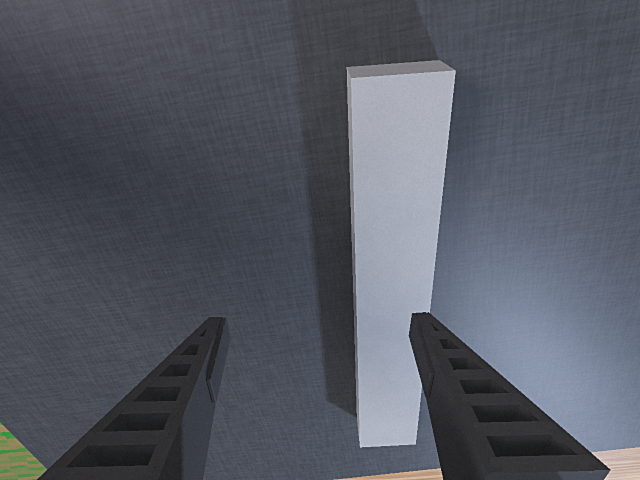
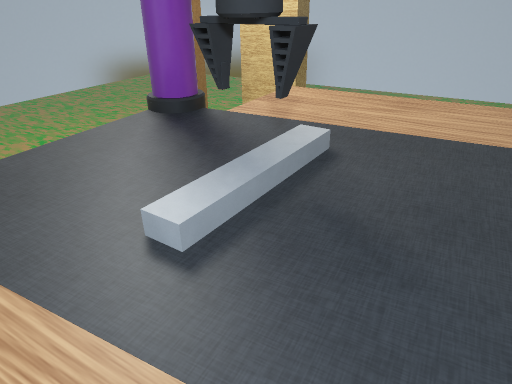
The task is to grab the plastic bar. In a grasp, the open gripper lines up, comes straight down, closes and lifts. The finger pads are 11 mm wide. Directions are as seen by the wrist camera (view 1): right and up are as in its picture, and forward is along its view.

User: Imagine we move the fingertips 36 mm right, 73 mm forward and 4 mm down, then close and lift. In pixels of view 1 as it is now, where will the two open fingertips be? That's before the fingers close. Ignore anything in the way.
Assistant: (328, 304) and (448, 302)

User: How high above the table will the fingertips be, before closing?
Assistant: 9 mm

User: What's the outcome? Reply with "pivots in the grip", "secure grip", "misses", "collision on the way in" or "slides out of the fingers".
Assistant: secure grip

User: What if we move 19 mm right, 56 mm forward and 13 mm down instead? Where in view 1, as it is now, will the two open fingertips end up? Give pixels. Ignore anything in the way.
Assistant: (293, 329) and (422, 326)

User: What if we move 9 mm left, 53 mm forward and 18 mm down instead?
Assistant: (235, 341) and (367, 338)

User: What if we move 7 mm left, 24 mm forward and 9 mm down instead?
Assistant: (224, 336) and (378, 332)

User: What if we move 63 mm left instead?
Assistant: (47, 328) and (229, 324)
